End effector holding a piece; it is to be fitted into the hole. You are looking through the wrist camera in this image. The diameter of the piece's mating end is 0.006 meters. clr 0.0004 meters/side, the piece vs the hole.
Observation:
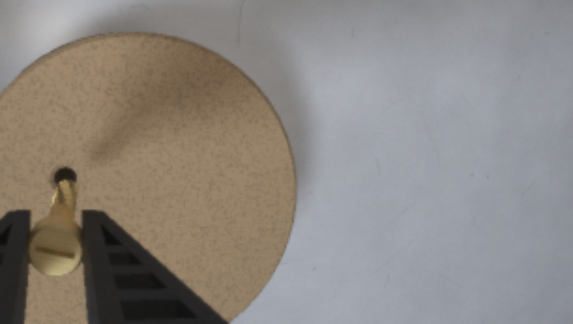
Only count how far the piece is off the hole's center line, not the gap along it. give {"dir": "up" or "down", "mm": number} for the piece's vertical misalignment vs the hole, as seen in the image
{"dir": "up", "mm": 1}
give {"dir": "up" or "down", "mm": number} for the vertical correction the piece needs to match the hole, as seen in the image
{"dir": "down", "mm": 1}
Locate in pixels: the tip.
(66, 190)
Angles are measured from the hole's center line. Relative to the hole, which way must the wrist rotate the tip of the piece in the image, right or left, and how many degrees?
Left, 4 degrees
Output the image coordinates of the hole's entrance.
(65, 179)
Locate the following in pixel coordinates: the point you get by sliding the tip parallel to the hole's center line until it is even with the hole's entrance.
(66, 176)
